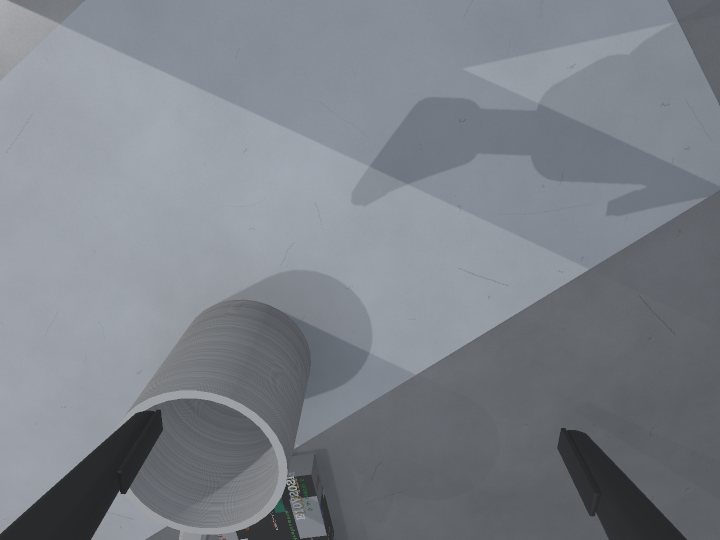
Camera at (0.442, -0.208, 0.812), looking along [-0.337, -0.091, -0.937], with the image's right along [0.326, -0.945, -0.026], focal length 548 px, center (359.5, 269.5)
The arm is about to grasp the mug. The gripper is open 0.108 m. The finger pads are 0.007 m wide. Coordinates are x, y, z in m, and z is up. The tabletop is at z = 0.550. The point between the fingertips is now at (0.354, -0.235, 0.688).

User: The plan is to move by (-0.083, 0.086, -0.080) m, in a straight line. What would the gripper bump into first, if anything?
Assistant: The mug

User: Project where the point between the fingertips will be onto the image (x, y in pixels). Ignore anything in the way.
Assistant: (121, 408)
